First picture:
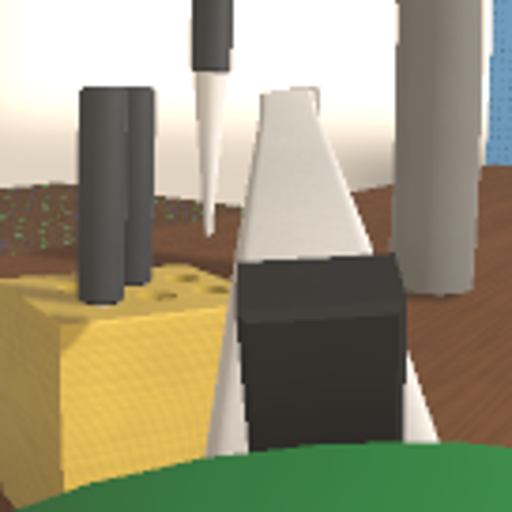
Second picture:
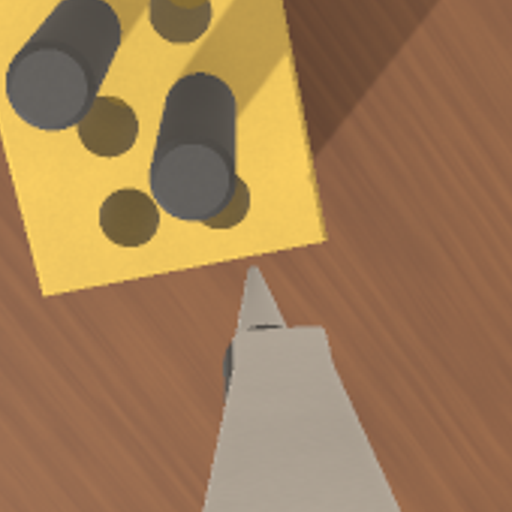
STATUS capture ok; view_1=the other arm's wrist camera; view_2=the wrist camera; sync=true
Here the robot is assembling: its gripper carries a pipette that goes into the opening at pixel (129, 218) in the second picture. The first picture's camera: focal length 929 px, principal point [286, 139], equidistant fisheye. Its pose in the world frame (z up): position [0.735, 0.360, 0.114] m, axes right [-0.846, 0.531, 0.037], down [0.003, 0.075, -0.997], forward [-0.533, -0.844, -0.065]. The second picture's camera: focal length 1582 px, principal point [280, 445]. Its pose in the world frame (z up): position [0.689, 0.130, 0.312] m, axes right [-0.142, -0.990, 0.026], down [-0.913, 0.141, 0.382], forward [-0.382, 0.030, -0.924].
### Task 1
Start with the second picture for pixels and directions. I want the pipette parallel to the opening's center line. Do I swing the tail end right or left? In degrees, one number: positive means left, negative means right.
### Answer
1.5

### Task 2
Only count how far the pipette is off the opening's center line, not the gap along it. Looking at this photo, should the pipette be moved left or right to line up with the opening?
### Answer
It should be moved left.

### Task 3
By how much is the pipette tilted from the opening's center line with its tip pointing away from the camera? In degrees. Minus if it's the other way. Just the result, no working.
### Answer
0.5
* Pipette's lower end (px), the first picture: [208, 234]
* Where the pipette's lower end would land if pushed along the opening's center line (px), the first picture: [207, 272]
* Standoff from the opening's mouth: 10.5 mm
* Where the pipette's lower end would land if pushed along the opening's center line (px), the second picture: [253, 253]
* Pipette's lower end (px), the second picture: [253, 271]
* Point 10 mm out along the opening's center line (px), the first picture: [211, 251]
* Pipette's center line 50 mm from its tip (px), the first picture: [211, 50]
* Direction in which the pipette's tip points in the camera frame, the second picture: [-0.05, -0.38, 0.93]

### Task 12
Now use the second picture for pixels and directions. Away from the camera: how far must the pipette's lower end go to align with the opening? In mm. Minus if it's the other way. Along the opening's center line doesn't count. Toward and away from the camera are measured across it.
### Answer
-3.8

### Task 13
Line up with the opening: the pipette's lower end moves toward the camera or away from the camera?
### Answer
Toward
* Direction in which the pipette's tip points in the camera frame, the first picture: [-0.02, 1.00, 0.04]
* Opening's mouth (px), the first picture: [210, 289]
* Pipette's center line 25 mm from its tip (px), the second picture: [260, 319]
